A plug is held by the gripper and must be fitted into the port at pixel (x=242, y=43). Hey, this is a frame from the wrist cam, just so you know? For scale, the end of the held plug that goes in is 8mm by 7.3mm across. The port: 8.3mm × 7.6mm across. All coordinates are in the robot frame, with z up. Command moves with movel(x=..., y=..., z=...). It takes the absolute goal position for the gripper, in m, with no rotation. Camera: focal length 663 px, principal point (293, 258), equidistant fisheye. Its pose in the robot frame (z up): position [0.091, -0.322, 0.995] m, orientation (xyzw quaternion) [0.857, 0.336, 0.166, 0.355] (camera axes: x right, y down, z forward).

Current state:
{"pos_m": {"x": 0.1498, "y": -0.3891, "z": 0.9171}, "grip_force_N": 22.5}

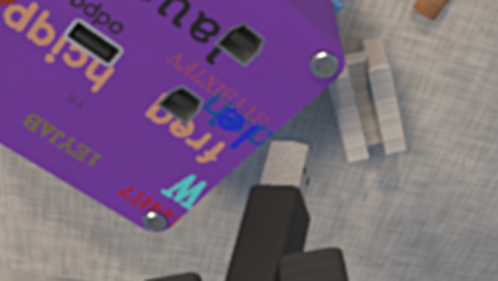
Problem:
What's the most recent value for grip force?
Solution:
22.5 N

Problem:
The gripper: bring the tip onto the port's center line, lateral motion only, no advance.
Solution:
movel(x=0.1361, y=-0.3900, z=0.9171)

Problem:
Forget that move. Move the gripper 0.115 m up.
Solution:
movel(x=0.1498, y=-0.3891, z=1.0321)
